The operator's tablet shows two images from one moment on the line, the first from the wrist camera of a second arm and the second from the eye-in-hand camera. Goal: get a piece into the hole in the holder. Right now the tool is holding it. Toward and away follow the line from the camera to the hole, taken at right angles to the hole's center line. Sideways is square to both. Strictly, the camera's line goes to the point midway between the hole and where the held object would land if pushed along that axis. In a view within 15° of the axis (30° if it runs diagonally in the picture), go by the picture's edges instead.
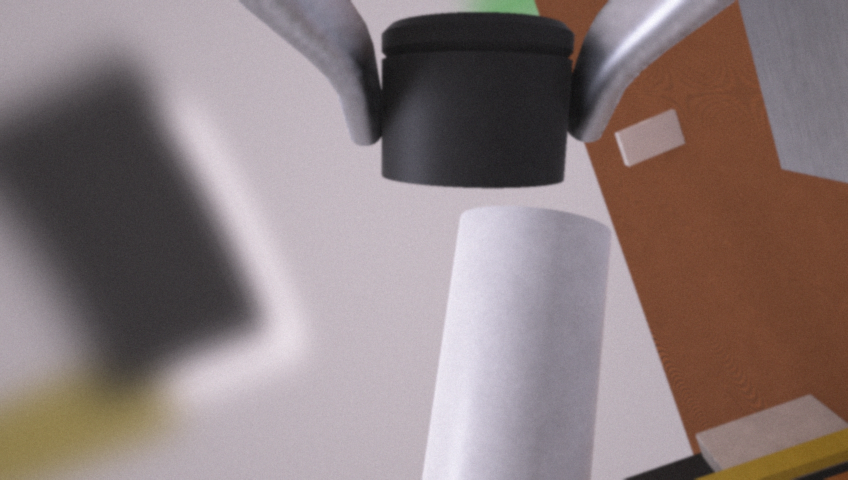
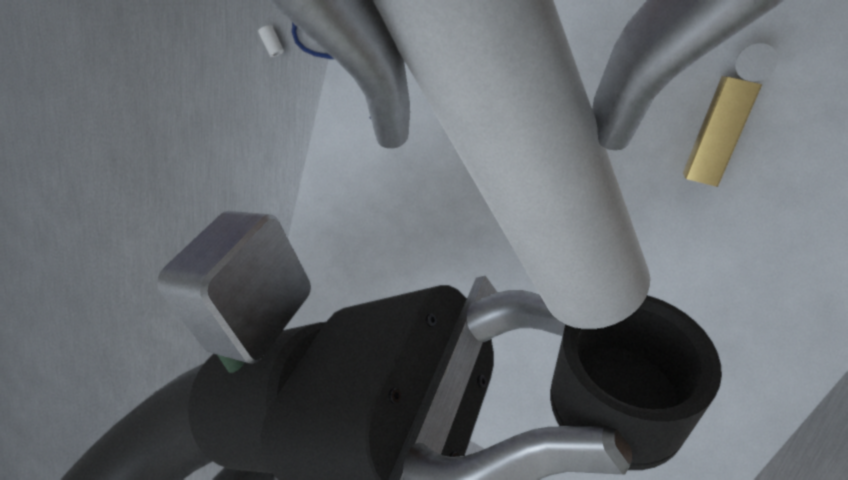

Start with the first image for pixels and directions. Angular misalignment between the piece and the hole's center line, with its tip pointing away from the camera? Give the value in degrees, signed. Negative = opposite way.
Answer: 25
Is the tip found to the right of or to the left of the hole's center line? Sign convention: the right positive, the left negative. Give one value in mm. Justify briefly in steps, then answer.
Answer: Tip at (533, 227), hole at (471, 175)
Gap along the axis ≈ 8.3 mm
Pushed straight in, it lands at (536, 185)
Its miss has a component of 64.8 px to the right
Scale that way ≈ 4.79 px/mm
Offset = 64.8 / 4.79 = 13.5 mm
=> 13.5
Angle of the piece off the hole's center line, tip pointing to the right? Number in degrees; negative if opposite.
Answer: 4
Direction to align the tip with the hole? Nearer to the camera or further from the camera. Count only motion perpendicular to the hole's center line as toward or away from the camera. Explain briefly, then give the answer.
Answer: The first image: tip at (533, 227), hole at (471, 175)
The second image: tip at (594, 284), hole at (639, 349)
Let g be the gap along the axis, d the offset away from the first image's camera, and s the offset to the right in the first image
s ≈ 13.5 mm
In the first image it looks 9.9 mm out along the axis: 0.99 g - 0.11 d + 0.01 s = 9.9
In the second image it looks -17.1 mm across the axis (right is positive): 0.95 d - 0.33 s = -17.1
Solving: g = 8.4 mm, d = -13.3 mm
=> further
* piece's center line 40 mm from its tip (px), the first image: (509, 436)
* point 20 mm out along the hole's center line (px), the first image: (468, 261)
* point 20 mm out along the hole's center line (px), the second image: (659, 303)
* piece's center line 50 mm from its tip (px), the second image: (533, 152)
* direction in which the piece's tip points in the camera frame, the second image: [0.47, 0.66, 0.58]
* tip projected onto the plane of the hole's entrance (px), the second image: (589, 302)
